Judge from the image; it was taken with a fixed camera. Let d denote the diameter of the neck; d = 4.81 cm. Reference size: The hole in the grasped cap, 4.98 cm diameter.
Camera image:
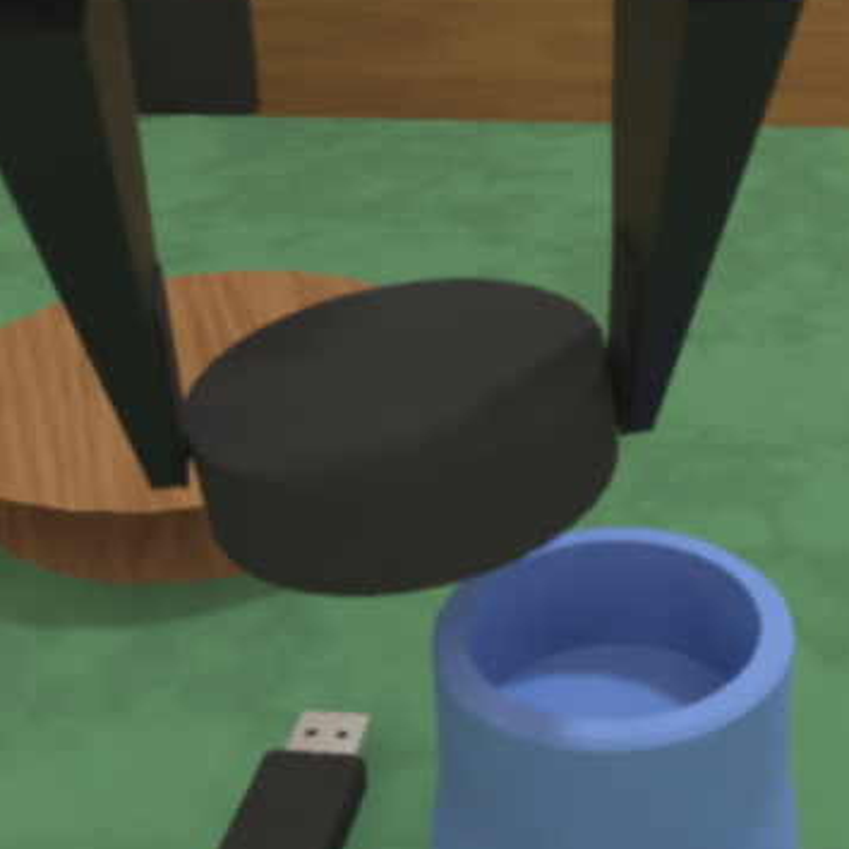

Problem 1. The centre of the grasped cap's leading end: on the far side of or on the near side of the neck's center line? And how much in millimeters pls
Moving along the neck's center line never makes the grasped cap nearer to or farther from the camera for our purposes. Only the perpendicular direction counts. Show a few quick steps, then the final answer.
Leading end at [418, 473], neck at [613, 622]
Gap along the axis ≈ 19.4 mm
Pushed straight on, it lands at [426, 596]
Its miss has a component of 38.1 px to the far side
Scale that way ≈ 4.41 px/mm
Offset = 38.1 / 4.41 = 8.6 mm
Answer: far side, 8.6 mm
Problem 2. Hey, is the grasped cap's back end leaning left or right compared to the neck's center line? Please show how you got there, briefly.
Leading end at [418, 473]
10 mm back along its center line: [405, 407]
If it were straight, that would be at [413, 406]
The difference has a component of 8.6 px left
At about 7.95 px/mm, that's 8.6 / 7.95 = 1.1 mm
Its back end leans asin(1.1 / 10) = 6° that way, so its leading end points right
Answer: left
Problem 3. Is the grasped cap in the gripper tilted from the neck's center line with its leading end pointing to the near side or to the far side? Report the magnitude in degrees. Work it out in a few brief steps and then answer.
If it were straight, the grasped cap would be seen about 59° from end-on
It's seen about 59° from end-on
Its back end leans 59 - 59 = 0°
Answer: 0°
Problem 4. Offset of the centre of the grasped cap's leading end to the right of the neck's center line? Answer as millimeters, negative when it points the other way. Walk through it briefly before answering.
Leading end at [418, 473], neck at [613, 622]
Gap along the axis ≈ 19.4 mm
Pushed straight on, it lands at [426, 596]
Its miss has a component of 186.3 px left
Scale that way ≈ 7.5 px/mm
Offset = 186.3 / 7.5 = 24.8 mm
Answer: -24.8
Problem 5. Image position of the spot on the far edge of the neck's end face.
[601, 528]
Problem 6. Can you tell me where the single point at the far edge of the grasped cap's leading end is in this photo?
[424, 378]
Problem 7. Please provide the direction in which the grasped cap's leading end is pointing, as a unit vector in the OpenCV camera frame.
[0.08, 0.90, 0.44]
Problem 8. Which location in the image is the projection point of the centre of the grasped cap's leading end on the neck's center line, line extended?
[612, 497]
